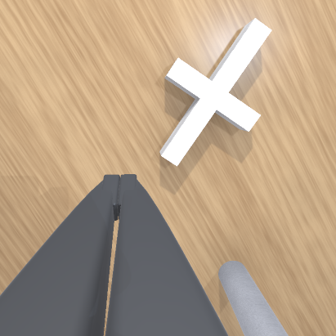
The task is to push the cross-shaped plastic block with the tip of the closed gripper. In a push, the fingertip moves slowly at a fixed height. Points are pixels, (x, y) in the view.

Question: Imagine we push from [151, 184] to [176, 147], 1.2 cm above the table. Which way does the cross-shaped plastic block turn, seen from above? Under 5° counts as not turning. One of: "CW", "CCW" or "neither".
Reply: neither

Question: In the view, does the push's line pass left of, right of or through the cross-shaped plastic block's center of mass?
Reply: Through it

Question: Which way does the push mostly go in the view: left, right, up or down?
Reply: up
